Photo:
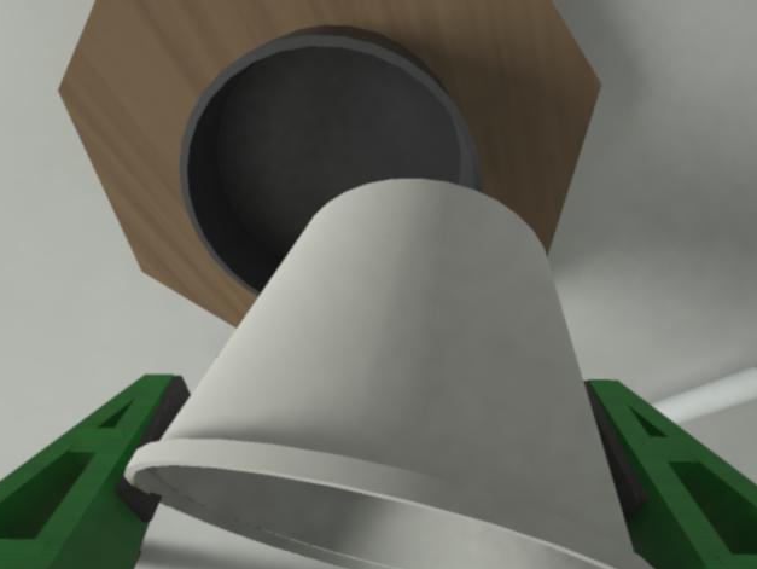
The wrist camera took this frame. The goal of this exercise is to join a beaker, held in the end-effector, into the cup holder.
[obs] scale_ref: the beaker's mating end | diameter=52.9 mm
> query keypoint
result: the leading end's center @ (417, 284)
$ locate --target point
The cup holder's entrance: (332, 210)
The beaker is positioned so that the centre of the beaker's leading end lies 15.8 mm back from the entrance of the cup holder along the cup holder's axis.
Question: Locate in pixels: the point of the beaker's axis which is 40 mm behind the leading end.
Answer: (383, 477)
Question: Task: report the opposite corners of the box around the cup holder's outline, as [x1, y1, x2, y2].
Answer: [187, 46, 473, 315]
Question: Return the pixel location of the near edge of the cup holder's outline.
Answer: (325, 46)
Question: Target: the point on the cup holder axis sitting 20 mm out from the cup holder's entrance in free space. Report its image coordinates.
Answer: (321, 257)
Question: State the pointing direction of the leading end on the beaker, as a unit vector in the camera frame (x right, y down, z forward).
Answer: [0.20, -0.74, 0.64]
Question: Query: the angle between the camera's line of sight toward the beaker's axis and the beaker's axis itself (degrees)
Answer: 48 deg
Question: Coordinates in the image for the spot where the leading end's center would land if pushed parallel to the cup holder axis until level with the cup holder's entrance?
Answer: (412, 246)
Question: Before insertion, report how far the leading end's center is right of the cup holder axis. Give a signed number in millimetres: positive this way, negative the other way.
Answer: 20
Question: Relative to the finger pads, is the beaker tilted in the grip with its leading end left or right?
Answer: Right
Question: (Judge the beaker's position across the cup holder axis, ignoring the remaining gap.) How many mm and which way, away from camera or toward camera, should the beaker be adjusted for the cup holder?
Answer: 9 mm toward the camera.
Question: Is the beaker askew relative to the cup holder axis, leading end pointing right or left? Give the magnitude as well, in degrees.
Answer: Right, 10 deg
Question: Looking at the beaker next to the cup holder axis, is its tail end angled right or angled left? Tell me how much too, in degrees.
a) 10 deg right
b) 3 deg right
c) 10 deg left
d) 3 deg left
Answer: c
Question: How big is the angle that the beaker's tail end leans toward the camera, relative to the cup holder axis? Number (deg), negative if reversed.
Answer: -12
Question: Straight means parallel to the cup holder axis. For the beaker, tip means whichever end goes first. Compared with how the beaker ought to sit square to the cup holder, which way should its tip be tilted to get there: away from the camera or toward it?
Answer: Away from the camera
